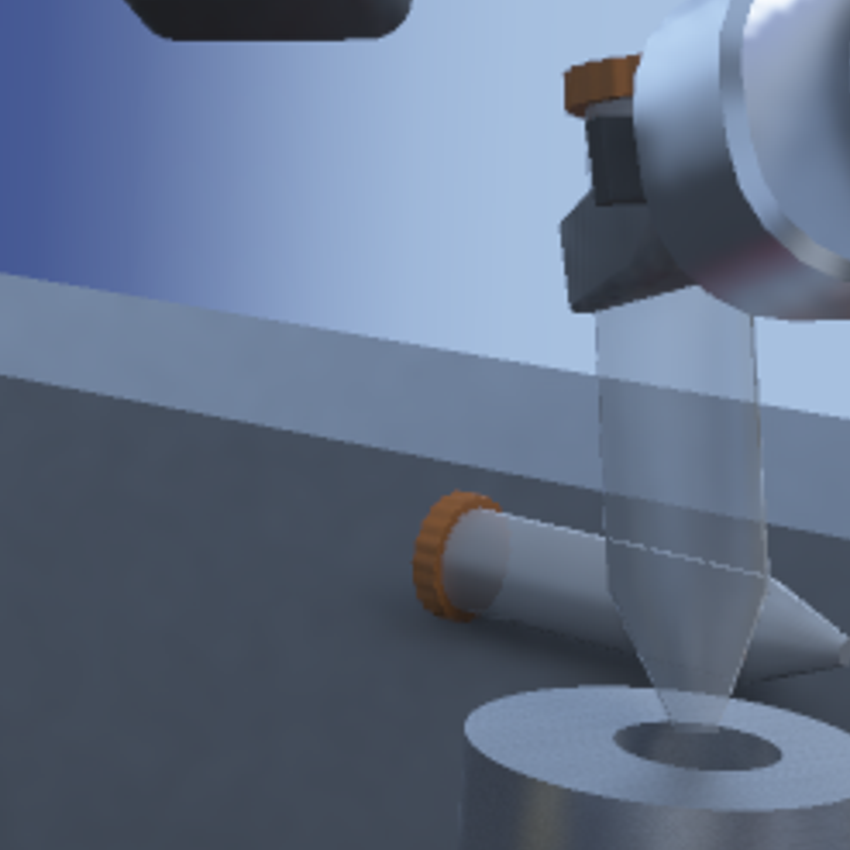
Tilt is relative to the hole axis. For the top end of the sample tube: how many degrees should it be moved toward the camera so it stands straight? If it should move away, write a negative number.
+16°
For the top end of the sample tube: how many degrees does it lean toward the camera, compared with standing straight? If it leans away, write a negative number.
-16°
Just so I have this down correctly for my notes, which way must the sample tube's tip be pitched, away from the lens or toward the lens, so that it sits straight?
Away
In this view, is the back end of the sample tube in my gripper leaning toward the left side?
Yes
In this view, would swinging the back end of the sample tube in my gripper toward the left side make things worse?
Yes
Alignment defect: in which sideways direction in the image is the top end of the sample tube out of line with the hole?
Left
